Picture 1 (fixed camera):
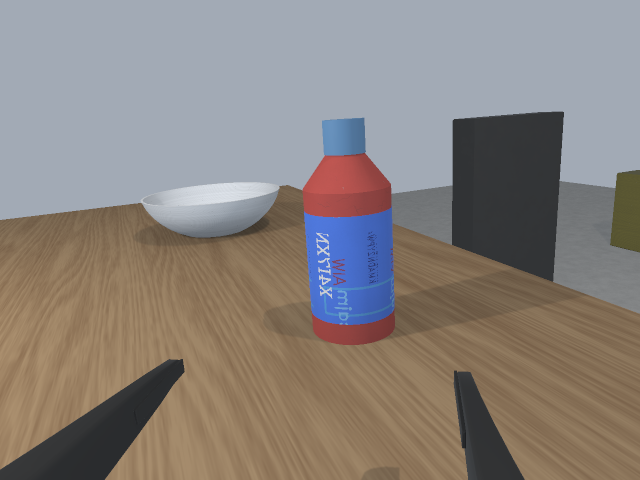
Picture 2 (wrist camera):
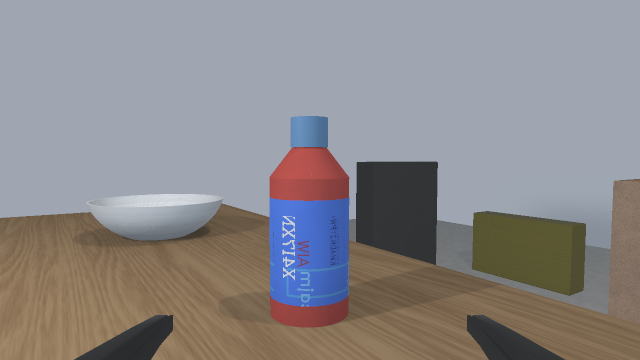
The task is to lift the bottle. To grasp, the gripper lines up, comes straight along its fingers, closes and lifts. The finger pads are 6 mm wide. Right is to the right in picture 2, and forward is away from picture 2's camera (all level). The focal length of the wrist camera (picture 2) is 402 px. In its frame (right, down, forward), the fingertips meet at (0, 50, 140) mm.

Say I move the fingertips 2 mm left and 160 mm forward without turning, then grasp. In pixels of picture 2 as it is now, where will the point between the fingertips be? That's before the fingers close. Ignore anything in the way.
(317, 233)

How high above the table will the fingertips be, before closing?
61 mm

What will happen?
It's held firmly, and lifts cleanly.

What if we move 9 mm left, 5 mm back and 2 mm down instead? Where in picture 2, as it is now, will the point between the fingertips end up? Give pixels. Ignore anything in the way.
(292, 334)

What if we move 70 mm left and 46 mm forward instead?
(168, 281)

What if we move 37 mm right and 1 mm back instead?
(425, 323)

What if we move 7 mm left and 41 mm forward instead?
(303, 285)

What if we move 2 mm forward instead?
(320, 319)

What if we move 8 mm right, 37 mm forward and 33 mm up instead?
(337, 212)
